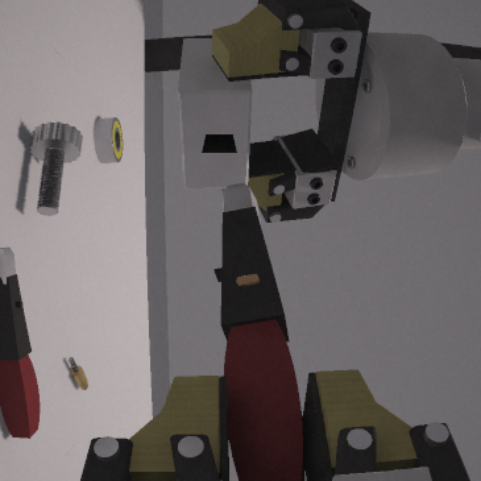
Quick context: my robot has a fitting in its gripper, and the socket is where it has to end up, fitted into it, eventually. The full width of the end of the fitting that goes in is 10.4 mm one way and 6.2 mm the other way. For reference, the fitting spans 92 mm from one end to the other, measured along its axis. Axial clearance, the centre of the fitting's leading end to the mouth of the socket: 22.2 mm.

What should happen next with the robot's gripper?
Swing the fitting's back end 3 degrees left and 3 degrees toward the camera, pivoting on its tip. Twist it 12 degrees clockwise, as seen from its back end. Shift the fitting 4.8 mm left and 1.7 mm toward the camera. Then guide it straight in.

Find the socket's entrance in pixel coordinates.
[219, 143]

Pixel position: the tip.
[236, 188]

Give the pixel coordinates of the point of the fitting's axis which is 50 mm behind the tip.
[256, 330]

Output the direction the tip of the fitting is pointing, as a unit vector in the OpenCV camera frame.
[-0.05, -0.84, 0.54]

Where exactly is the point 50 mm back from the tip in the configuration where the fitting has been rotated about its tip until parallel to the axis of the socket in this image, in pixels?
[244, 324]
